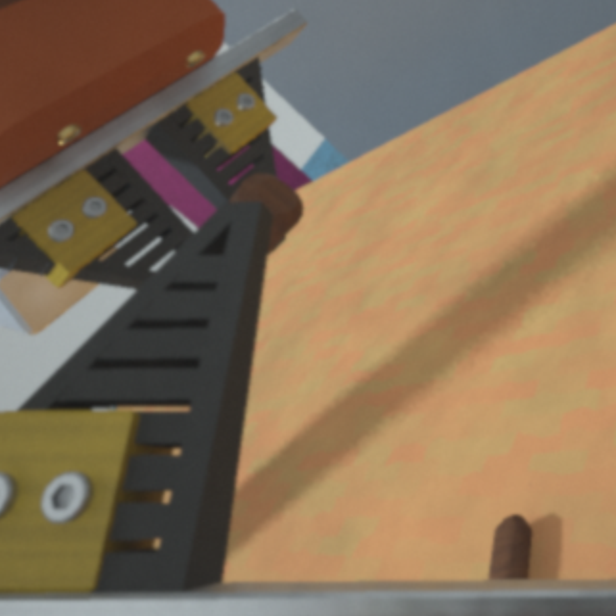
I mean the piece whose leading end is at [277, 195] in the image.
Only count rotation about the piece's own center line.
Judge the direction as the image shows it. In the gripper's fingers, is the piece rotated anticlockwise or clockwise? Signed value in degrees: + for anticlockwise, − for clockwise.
+9
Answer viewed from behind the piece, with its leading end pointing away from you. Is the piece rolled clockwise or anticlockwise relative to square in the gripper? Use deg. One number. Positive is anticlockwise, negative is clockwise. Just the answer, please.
-9
